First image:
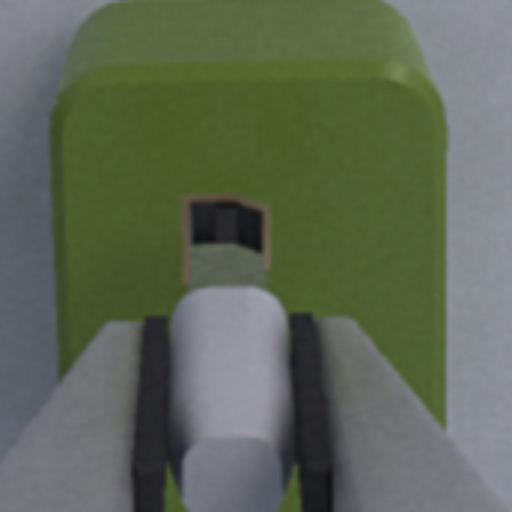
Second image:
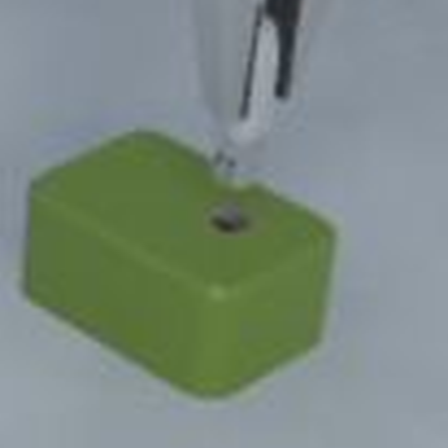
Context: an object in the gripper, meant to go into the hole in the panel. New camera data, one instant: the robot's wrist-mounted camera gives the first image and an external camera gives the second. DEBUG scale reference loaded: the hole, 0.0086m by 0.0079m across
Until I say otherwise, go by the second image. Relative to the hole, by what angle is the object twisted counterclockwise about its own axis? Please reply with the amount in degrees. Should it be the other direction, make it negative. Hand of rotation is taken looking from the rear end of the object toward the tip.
0

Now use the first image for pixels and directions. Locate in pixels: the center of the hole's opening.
(226, 238)

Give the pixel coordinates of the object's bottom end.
(228, 280)

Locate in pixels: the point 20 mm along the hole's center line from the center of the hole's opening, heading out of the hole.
(228, 325)

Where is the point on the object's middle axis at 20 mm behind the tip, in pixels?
(230, 379)

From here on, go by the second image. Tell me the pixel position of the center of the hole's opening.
(228, 221)

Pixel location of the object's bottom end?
(233, 179)

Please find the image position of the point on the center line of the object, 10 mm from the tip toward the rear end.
(238, 137)

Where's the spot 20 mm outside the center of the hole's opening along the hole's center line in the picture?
(239, 138)

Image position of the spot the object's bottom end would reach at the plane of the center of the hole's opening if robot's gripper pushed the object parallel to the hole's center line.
(228, 221)

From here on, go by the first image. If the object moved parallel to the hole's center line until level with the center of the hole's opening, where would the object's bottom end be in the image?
(227, 238)

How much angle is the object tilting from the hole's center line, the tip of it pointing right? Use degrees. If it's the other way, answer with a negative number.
0
